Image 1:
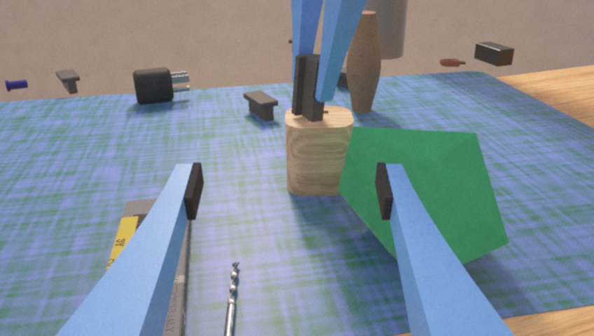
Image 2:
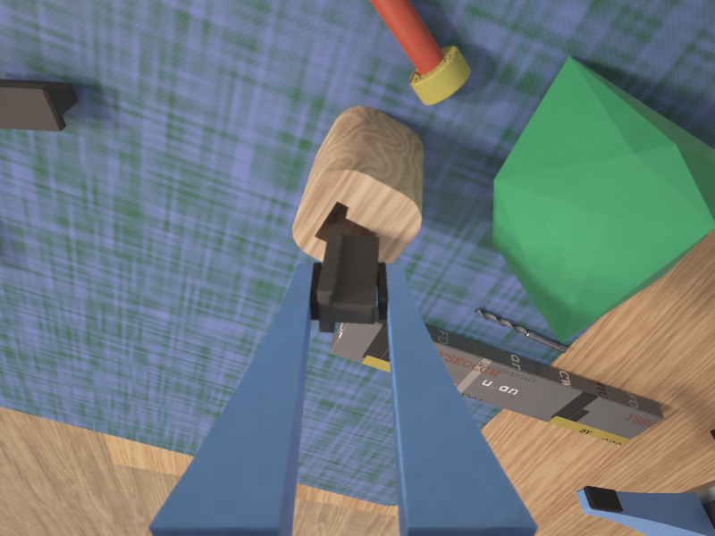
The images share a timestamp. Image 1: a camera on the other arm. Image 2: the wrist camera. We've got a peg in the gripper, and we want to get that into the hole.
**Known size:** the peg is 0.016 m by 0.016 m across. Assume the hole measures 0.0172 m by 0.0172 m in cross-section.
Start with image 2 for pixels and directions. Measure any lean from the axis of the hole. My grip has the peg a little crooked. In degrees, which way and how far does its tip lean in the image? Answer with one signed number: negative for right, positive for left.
2°
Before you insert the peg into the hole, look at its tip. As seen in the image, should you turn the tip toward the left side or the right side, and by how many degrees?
The right side, 2 degrees
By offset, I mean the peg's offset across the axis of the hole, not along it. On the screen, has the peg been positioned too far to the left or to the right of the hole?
It has been positioned too far to the right.
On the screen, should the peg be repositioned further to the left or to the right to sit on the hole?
It should be repositioned further to the left.
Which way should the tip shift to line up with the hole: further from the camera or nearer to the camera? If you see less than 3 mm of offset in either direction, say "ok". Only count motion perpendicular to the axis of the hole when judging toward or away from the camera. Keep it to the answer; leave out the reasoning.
nearer
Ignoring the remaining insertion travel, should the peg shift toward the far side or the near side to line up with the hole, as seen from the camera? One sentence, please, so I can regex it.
It should shift toward the near side.
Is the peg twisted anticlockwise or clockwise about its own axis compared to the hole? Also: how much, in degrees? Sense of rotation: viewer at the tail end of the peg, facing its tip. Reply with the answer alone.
29° anticlockwise
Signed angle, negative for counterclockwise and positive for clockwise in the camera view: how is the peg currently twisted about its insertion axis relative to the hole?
-29°
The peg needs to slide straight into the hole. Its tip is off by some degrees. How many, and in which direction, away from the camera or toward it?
5 degrees, away from the camera.
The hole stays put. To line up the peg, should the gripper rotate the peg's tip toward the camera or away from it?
Rotate the tip 5° toward the camera.
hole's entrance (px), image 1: (314, 115)
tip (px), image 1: (309, 117)
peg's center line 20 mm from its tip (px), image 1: (313, 83)
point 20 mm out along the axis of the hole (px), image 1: (314, 82)
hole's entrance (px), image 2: (348, 230)
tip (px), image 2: (355, 243)
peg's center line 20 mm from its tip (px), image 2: (350, 281)
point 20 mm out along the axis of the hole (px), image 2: (340, 272)
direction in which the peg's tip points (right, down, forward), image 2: [0.07, -0.62, 0.78]
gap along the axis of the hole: 0.7 mm
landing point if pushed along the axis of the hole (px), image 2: (355, 242)
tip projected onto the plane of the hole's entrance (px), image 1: (309, 118)
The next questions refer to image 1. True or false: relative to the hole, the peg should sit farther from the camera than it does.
True
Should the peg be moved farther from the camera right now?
Yes
